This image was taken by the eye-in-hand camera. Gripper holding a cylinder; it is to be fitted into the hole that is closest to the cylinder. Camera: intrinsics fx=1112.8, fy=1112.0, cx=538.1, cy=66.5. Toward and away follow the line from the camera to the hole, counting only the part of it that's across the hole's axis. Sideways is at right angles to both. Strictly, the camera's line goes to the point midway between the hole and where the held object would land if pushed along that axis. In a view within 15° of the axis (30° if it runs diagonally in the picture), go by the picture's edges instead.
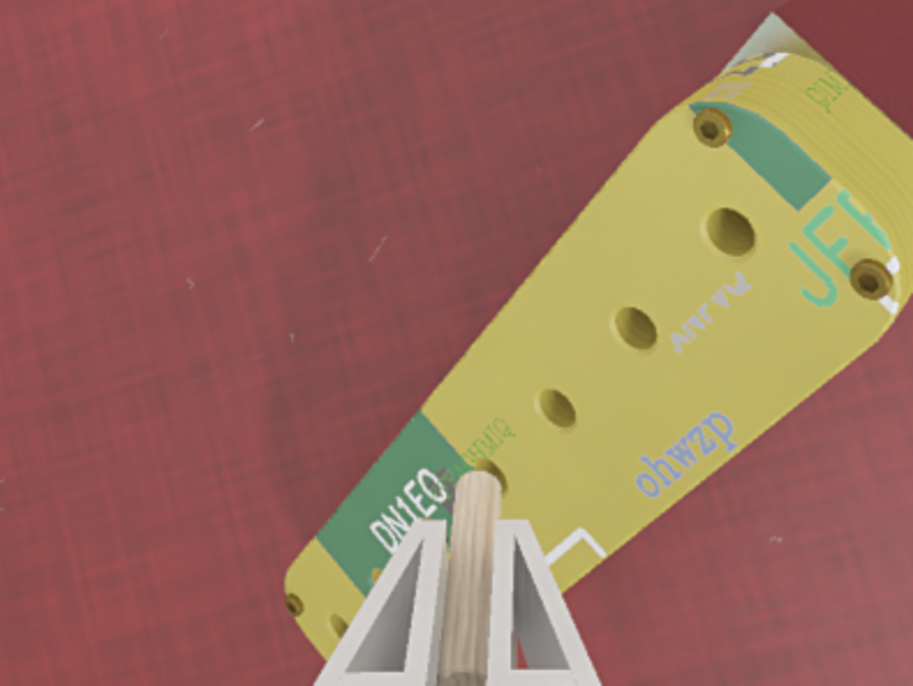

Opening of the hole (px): (555, 410)
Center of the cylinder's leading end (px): (478, 488)
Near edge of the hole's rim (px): (565, 400)
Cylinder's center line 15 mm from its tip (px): (472, 574)
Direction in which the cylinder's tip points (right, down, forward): [0.00, -0.31, 0.95]
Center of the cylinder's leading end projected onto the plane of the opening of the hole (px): (555, 411)
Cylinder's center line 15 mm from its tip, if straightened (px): (401, 565)
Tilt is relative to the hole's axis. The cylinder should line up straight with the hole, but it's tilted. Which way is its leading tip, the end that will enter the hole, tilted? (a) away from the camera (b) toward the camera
a
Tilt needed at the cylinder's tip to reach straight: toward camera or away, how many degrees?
Toward, 25°
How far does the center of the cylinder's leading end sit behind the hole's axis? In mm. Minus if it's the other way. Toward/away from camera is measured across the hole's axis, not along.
+0.1
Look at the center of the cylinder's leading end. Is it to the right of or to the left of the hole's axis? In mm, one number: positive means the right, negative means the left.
+0.1
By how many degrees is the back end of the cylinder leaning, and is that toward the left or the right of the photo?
25°, toward the right.
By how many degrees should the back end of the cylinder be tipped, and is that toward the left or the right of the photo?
25°, toward the left.
